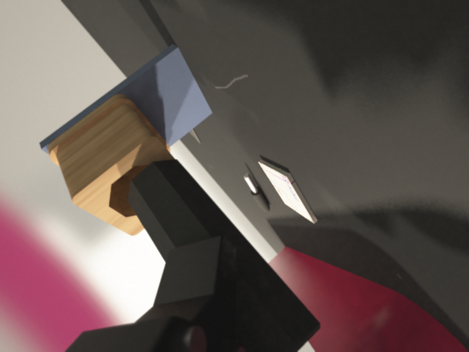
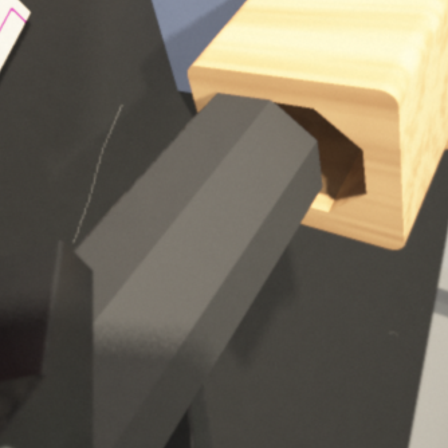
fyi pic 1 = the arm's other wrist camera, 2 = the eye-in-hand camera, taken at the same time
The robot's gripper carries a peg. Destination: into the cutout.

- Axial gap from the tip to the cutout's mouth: 1.0 mm
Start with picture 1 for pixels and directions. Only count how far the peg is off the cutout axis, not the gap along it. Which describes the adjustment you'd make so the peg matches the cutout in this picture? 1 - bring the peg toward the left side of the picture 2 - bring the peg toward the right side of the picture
1
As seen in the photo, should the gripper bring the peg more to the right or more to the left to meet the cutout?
It should bring it more to the left.
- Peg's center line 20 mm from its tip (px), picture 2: (200, 221)
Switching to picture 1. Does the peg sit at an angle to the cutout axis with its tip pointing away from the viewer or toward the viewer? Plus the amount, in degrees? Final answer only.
4° toward
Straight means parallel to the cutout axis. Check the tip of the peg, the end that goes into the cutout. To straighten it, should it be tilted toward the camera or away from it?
Away from it
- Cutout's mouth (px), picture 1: (142, 191)
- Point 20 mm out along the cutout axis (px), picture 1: (164, 225)
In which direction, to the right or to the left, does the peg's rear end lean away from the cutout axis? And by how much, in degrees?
1° right
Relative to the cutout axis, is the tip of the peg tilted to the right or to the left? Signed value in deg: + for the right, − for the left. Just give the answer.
-1
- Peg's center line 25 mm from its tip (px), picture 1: (191, 228)
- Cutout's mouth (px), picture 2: (292, 157)
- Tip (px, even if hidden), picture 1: (158, 184)
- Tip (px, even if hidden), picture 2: (255, 148)
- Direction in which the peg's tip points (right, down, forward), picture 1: [-0.60, -0.60, 0.53]
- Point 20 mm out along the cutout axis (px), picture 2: (242, 240)
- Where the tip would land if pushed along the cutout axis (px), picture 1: (157, 182)
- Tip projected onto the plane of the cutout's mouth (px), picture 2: (258, 145)
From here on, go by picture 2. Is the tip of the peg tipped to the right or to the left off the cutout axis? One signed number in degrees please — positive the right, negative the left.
2
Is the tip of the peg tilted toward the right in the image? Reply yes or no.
yes
